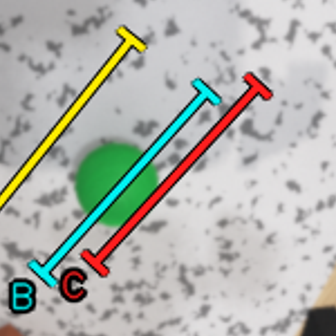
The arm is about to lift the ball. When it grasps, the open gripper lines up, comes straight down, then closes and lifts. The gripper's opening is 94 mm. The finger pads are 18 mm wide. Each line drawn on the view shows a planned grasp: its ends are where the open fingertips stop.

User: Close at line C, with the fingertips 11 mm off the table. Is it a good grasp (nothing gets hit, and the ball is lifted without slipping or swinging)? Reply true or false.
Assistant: false
